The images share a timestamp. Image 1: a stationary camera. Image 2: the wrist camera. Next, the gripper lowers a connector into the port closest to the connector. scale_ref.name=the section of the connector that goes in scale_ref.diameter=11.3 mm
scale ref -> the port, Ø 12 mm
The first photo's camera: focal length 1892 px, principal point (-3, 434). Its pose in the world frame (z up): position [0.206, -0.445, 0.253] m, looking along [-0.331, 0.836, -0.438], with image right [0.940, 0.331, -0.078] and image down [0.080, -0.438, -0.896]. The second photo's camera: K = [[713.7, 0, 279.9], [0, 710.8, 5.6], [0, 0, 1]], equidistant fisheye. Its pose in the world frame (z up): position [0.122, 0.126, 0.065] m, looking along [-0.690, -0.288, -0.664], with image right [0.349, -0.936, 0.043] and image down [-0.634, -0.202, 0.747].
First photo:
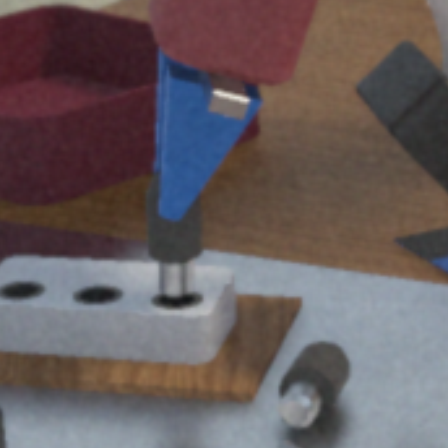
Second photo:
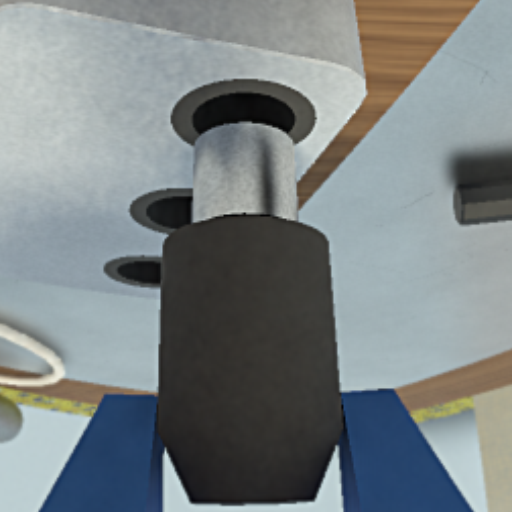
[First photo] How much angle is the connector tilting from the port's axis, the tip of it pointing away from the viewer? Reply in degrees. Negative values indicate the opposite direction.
0
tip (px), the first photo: (177, 293)
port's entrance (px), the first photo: (177, 299)
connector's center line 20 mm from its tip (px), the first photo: (174, 235)
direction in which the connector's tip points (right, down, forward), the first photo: [0.08, 0.90, 0.44]
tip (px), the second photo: (243, 136)
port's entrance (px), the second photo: (243, 121)
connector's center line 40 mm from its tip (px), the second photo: (252, 500)
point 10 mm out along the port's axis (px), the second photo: (245, 198)
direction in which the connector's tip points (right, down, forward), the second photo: [-0.04, -0.75, 0.66]
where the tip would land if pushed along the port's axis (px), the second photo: (243, 121)
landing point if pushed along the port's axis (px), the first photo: (177, 299)
